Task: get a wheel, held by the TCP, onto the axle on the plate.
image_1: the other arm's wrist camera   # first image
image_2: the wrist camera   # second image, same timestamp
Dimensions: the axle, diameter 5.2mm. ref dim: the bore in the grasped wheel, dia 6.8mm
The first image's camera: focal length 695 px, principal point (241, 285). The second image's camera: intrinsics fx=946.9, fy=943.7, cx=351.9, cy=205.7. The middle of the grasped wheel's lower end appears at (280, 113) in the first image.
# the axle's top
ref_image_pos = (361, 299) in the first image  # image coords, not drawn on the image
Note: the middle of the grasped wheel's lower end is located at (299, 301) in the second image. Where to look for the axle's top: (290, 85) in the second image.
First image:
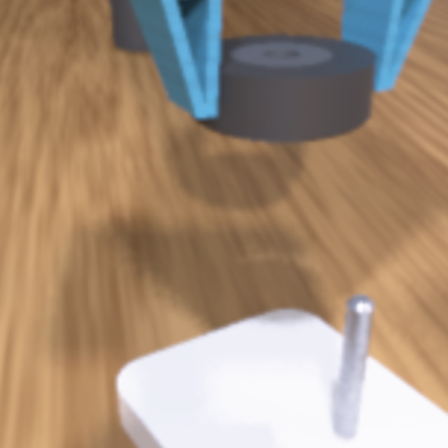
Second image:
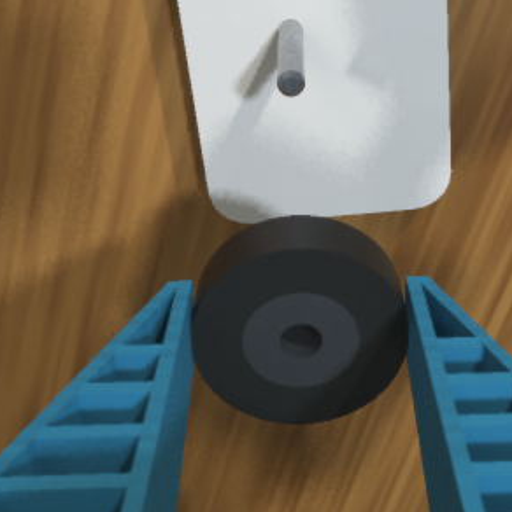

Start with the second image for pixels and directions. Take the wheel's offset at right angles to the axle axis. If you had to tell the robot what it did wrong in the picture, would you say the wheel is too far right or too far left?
I'd say it's too far right.
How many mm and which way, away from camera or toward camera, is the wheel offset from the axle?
29.1 mm away from the camera.
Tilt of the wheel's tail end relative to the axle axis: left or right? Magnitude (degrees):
1 degree right
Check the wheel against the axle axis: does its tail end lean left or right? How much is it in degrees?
1 degree right
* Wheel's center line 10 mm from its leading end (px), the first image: (281, 60)
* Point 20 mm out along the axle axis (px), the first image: (373, 198)
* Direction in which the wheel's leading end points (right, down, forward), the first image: [0.00, 0.86, 0.52]
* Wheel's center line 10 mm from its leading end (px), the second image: (300, 336)
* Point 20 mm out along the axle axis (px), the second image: (290, 129)
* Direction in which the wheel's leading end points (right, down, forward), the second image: [-0.07, -0.48, 0.87]
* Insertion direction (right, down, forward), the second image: [-0.06, -0.47, 0.88]
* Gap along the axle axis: 26.4 mm
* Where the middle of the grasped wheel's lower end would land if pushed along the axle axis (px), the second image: (298, 226)
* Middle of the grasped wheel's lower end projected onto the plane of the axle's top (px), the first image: (274, 235)
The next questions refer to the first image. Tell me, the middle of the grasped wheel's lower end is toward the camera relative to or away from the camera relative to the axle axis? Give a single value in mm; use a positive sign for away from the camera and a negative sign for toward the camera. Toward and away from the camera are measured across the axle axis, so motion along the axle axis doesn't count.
23.0
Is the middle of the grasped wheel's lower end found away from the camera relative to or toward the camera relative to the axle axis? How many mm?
23.0 mm away
